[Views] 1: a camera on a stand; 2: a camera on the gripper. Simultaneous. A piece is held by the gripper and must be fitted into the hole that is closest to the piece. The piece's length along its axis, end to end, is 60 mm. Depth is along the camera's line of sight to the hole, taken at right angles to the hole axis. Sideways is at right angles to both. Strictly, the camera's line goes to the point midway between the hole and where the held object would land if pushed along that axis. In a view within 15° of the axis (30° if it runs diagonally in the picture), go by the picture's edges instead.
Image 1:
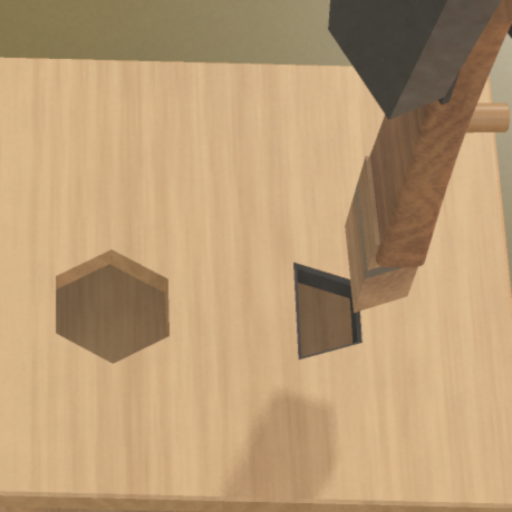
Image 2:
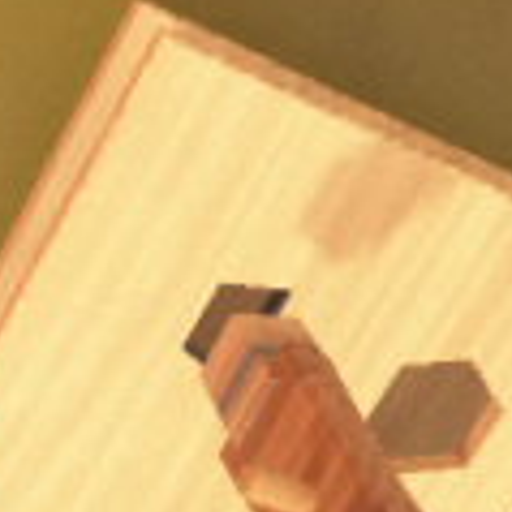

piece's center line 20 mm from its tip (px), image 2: [293, 443]
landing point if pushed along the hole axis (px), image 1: [357, 326]
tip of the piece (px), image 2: [242, 353]
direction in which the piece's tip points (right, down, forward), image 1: [0.00, 0.47, 0.88]
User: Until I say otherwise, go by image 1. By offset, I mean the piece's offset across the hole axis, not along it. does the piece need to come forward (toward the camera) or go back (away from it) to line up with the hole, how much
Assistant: back, 0.8 mm
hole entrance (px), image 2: [231, 328]
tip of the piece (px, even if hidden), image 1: [376, 270]
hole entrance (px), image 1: [328, 311]
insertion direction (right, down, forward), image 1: [-0.01, 0.47, 0.88]
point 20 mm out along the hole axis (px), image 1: [354, 228]
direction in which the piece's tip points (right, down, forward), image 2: [-0.02, -0.43, 0.90]
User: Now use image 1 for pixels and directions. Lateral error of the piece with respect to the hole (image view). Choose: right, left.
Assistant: Right
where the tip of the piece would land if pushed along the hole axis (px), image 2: [213, 301]
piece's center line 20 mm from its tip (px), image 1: [405, 181]
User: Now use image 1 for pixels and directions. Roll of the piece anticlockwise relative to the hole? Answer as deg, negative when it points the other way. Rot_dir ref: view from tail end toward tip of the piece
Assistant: 2.0
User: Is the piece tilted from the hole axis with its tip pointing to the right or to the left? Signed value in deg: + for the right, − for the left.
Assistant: 0.3
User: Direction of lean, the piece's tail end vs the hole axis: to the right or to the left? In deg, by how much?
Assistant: 0.3° left
